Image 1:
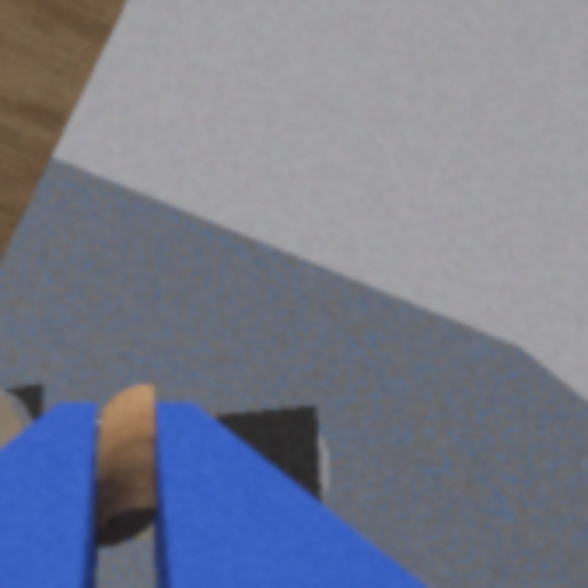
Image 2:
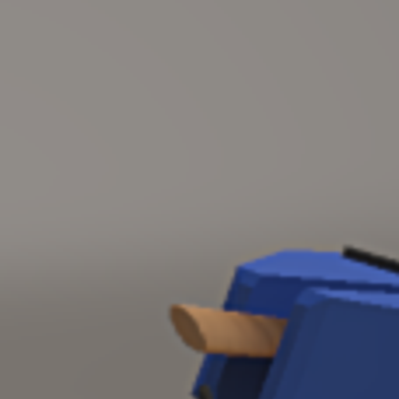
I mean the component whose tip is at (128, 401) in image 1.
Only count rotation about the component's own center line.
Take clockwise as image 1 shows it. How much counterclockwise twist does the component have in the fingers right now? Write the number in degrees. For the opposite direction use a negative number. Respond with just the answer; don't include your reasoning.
32
